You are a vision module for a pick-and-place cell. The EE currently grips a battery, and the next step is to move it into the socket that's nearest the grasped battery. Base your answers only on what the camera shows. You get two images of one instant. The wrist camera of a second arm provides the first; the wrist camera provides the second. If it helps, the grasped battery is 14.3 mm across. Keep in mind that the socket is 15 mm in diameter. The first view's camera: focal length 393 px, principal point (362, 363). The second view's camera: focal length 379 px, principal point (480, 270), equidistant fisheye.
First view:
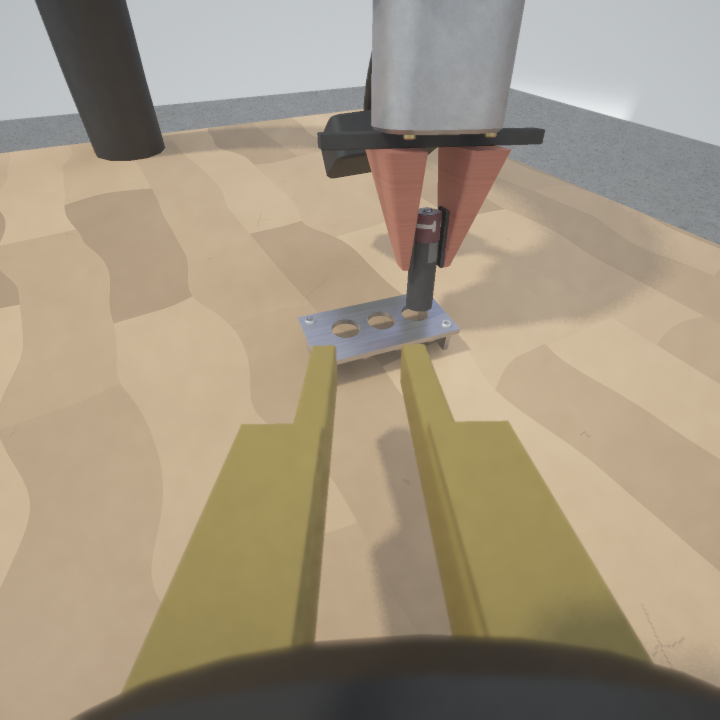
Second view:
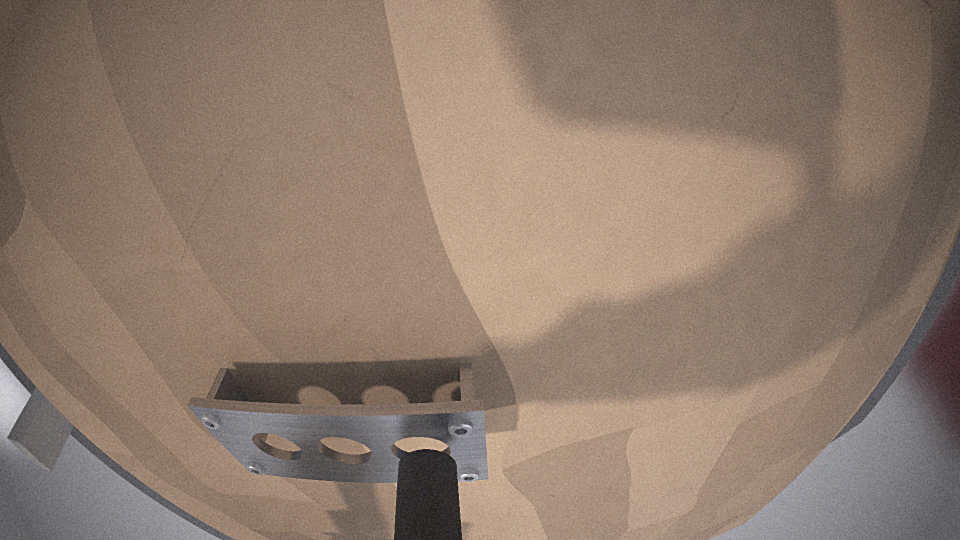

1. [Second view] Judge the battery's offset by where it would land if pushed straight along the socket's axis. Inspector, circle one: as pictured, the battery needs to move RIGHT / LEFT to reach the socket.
Left
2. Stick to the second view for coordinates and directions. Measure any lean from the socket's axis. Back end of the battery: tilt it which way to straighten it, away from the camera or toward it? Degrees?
Away from the camera, 11°
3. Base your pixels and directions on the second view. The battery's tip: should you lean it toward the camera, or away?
toward
